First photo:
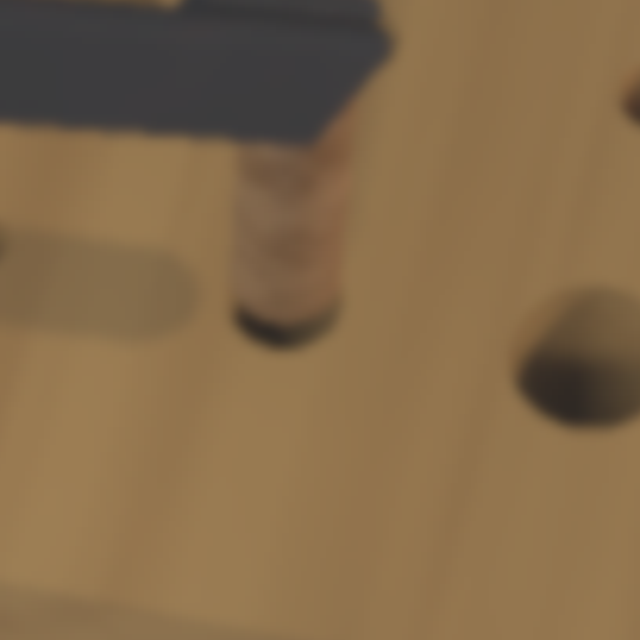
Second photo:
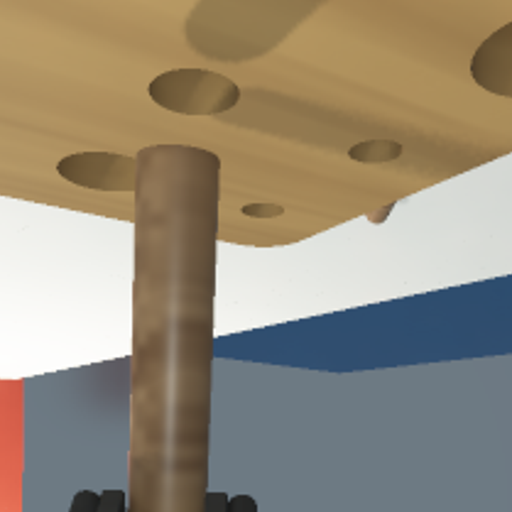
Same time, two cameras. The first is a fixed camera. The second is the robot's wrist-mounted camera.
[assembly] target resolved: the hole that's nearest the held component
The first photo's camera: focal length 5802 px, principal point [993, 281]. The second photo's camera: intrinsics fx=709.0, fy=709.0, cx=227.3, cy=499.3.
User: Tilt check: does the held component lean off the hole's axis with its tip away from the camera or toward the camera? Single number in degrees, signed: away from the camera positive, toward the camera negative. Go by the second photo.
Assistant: -5
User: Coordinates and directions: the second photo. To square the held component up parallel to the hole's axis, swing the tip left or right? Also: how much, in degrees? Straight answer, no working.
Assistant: Left, 1°
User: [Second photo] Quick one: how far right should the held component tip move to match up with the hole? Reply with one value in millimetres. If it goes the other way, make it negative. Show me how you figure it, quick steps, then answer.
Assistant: Tip at [178, 159], hole at [194, 93]
Gap along the axis ≈ 6.6 mm
Pushed straight in, it lands at [179, 92]
Its miss has a component of 14.9 px left
Scale that way ≈ 9.87 px/mm
Offset = 14.9 / 9.87 = 1.5 mm
=> 1.5
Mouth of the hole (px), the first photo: [285, 299]
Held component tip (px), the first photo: [285, 273]
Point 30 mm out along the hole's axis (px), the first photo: [263, 99]
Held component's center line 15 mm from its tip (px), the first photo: [293, 172]
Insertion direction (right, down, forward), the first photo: [-0.05, 0.49, 0.87]
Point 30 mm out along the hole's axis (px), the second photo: [187, 390]
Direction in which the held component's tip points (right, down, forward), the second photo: [0.04, -0.99, -0.15]
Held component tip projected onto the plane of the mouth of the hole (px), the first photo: [290, 315]
